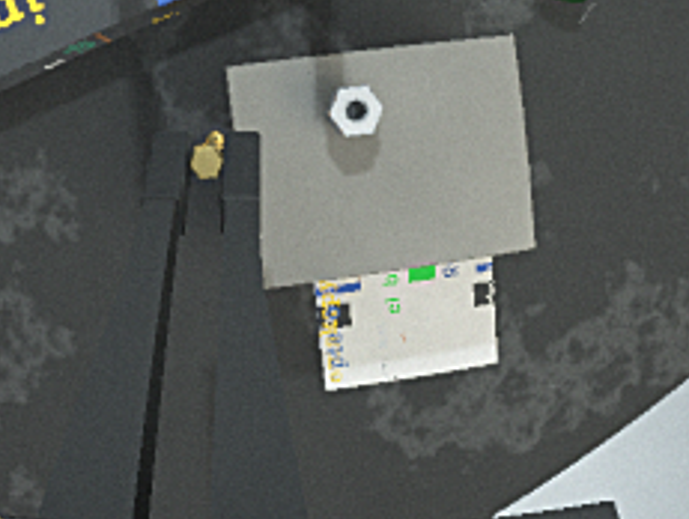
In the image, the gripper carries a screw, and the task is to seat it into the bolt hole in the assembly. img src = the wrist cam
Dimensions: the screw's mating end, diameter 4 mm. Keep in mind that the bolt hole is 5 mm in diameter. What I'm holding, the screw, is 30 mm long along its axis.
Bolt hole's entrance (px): (356, 110)
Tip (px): (215, 139)
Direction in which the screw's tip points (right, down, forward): [0.00, -0.16, 0.99]

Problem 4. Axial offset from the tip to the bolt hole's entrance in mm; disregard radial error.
Can't tell exactly when looking along the axis: probably 0 to 10 mm. A side view would settle it.
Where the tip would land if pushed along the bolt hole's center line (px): (216, 139)
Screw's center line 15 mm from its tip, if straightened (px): (211, 141)

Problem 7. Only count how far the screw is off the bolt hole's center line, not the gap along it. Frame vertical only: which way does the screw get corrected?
Toward the top

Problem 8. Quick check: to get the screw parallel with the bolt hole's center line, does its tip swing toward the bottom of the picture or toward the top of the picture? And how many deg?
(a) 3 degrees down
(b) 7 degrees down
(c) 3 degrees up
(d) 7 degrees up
b

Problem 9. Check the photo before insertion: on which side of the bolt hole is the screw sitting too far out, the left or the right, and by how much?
The left, 34 mm

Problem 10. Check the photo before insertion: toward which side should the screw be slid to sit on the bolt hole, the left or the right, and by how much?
The right, 34 mm
